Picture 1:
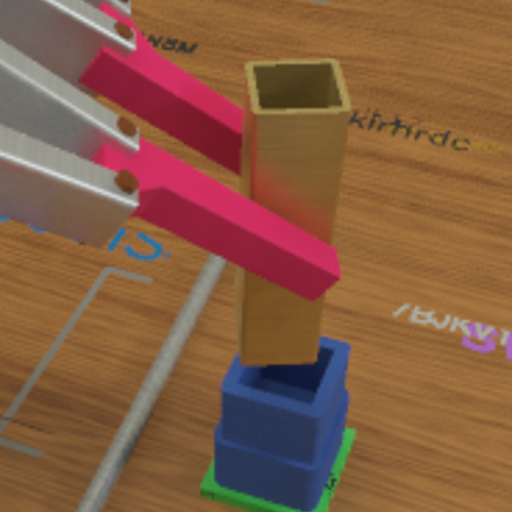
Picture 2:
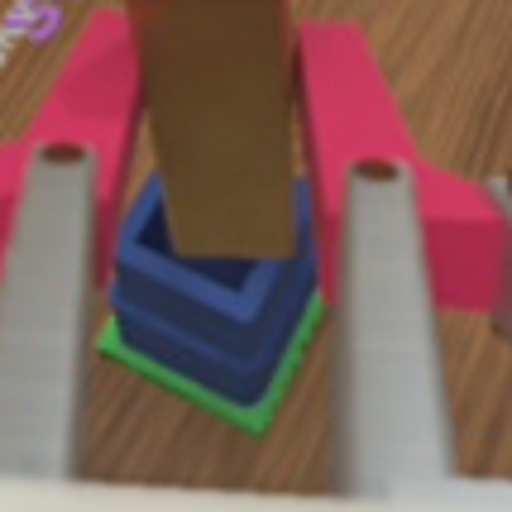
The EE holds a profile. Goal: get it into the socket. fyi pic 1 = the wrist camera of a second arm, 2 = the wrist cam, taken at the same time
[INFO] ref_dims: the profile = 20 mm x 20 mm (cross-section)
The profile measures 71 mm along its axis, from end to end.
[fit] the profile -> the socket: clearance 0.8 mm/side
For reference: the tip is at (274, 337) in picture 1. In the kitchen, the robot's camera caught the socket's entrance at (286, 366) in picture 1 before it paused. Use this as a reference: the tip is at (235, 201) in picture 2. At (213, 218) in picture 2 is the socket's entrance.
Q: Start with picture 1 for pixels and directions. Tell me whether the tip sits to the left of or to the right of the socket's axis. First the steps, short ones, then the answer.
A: Tip at (274, 337), socket at (286, 366)
Gap along the axis ≈ 16.4 mm
Pushed straight in, it lands at (271, 379)
Its miss has a component of 13.6 px to the left
Scale that way ≈ 3.62 px/mm
Offset = 13.6 / 3.62 = 3.8 mm
Answer: Left

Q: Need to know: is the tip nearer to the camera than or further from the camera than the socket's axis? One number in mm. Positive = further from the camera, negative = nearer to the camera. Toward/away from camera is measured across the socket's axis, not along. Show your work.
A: Picture 1: tip at (274, 337), socket at (286, 366)
Picture 2: tip at (235, 201), socket at (213, 218)
Let g be the gap along the axis, d the offset away from picture 1's camera, and s the offset to the right in picture 1
s ≈ -3.8 mm
In picture 1 it looks 7.4 mm out along the axis: 0.67 g + 0.74 d + 0.01 s = 7.4
In picture 2 it looks 3.8 mm across the axis (right is positive): -0.97 d + 0.26 s = 3.8
Solving: g = 16.6 mm, d = -4.9 mm
Answer: -4.9

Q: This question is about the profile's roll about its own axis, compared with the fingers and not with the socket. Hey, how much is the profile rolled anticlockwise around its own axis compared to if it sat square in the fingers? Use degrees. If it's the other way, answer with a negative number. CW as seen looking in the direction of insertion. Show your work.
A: Across its tip, its midline runs from (236, 338) to (312, 335)
Square in the fingers, that would run from (236, 338) to (312, 335)
So it's rolled about 0°
Answer: 0

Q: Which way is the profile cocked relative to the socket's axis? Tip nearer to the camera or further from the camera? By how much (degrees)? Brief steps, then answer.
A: If it were straight, the profile would be seen about 44° from end-on
It's seen about 46° from end-on
Its rear end leans 46 - 44 = 2° further from the camera, so its tip points nearer to the camera
Answer: Nearer, 2°

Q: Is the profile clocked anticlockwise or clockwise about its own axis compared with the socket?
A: Anticlockwise

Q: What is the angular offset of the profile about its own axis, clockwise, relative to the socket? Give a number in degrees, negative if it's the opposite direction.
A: -25

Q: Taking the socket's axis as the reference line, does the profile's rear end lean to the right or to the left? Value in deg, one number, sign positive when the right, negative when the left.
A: 1

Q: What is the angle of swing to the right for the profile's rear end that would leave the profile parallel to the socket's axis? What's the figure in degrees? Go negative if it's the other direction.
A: -1
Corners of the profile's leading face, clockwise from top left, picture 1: (233, 312), (307, 309), (317, 363), (239, 366)
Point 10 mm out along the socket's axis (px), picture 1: (288, 341)
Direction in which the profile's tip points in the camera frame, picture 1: [0.00, 0.61, 0.79]
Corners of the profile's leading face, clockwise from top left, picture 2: (179, 148), (294, 149), (294, 258), (172, 255)
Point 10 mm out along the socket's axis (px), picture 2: (211, 193)
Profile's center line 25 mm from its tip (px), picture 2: (227, 124)
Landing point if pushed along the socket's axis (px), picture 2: (236, 242)
